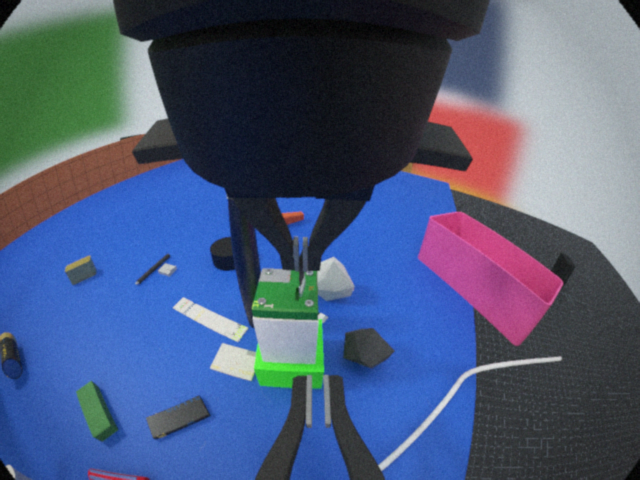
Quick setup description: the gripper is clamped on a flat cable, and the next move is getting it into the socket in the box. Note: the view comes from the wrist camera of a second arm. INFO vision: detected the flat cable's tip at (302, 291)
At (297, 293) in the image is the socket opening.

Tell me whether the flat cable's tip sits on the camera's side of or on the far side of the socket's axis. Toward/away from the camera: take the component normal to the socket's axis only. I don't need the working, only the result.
camera's side
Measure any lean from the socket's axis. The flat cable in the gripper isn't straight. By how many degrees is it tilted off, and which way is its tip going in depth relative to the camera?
6°, tip away from the camera
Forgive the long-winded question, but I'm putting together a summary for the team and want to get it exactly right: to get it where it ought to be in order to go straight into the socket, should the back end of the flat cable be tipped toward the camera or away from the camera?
Away
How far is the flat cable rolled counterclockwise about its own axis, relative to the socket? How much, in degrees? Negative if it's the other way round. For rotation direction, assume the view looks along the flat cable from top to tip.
-11
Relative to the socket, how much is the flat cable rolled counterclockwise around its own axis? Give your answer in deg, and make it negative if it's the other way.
-11
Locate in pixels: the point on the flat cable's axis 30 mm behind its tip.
(301, 253)
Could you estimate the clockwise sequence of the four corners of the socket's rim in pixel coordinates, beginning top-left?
(296, 287), (299, 287), (299, 300), (295, 300)
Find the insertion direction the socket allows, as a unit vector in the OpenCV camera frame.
[-0.05, 0.84, 0.53]
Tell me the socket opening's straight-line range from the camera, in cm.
15.0 cm
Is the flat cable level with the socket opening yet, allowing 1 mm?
no
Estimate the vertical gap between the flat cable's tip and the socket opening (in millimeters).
4 mm
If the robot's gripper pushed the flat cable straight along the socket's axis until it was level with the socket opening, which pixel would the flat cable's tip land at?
(302, 295)
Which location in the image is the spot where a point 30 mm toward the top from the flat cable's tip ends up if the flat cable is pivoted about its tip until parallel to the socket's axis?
(303, 250)
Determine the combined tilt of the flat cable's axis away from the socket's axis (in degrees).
7°
